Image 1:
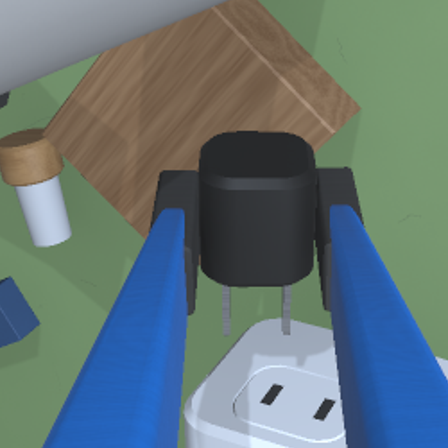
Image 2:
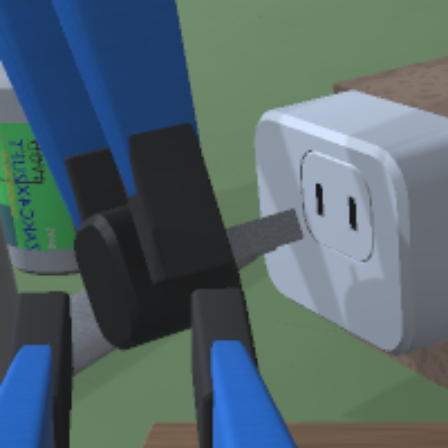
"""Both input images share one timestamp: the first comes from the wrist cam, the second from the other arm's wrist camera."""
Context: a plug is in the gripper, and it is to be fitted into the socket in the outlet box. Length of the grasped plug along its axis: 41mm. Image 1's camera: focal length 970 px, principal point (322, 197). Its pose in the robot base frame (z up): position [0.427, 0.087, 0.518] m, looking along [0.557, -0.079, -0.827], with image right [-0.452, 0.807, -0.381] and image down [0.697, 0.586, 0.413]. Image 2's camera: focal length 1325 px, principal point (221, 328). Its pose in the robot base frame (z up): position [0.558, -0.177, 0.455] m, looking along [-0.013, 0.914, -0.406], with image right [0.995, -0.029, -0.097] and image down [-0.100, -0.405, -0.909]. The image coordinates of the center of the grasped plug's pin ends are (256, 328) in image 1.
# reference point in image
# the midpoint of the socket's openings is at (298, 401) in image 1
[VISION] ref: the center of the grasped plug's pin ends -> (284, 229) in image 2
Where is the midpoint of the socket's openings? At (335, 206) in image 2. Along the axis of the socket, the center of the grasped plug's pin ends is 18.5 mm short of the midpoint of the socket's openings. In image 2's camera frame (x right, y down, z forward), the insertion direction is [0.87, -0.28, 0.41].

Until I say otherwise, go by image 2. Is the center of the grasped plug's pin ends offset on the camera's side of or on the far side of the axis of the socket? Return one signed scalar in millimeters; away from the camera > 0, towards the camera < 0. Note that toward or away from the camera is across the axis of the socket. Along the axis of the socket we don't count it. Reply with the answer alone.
-9
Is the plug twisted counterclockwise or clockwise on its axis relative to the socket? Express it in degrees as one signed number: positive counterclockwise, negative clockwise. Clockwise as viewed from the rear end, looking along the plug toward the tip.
26
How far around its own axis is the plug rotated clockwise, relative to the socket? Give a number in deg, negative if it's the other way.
-26
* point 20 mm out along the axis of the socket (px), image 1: (299, 327)
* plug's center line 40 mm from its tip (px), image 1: (257, 158)
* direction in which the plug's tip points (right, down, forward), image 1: [-0.04, 0.90, 0.44]
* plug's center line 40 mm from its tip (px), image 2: (106, 284)
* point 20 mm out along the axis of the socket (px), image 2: (256, 229)
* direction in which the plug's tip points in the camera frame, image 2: [0.87, -0.29, 0.40]
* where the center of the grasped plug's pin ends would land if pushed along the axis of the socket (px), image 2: (359, 207)
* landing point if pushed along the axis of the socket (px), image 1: (256, 396)
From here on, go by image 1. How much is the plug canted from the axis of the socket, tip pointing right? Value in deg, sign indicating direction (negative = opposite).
-1
